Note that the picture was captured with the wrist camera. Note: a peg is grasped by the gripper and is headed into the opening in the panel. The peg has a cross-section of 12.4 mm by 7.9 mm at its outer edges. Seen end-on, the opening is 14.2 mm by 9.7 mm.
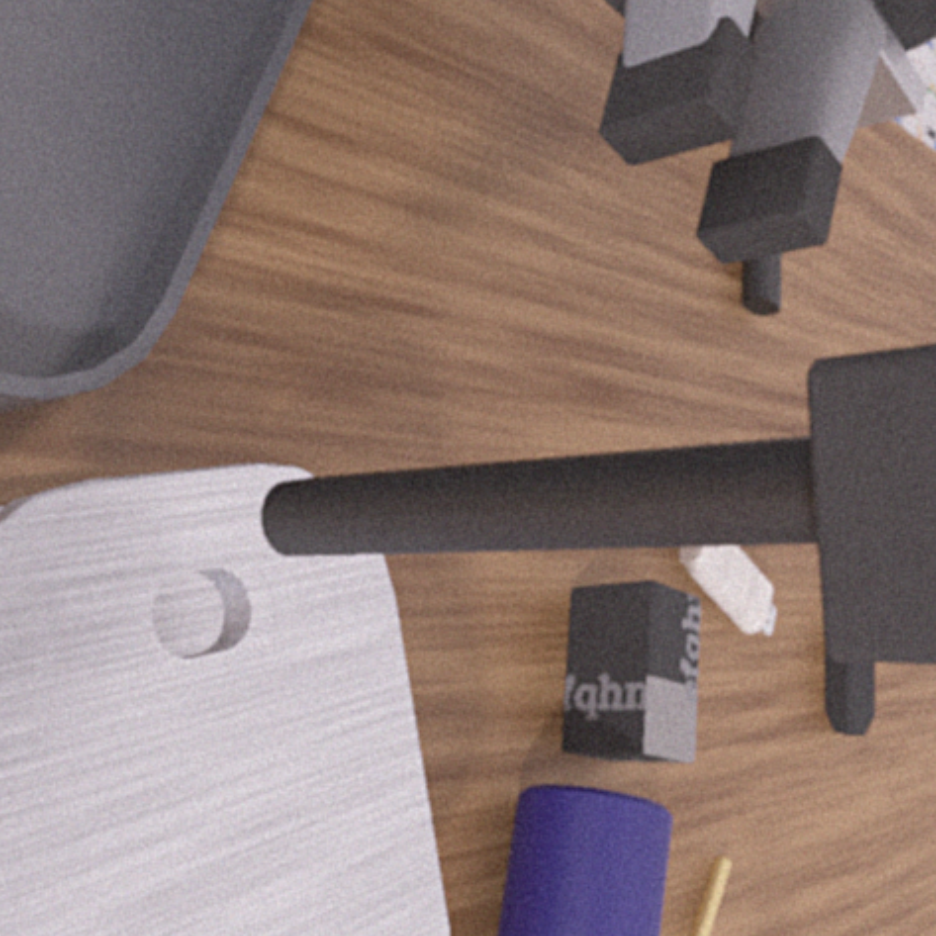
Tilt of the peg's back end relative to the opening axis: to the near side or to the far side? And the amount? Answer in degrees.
0°

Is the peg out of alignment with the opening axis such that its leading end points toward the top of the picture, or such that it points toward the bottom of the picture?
up
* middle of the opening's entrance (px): (203, 612)
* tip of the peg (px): (305, 516)
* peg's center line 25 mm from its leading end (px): (494, 506)
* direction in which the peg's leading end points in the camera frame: [-0.76, 0.00, 0.65]
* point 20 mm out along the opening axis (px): (324, 600)
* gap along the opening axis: 18.7 mm
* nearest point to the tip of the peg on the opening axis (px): (316, 601)
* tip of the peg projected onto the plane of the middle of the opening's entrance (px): (193, 534)
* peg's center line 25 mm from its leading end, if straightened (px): (491, 485)
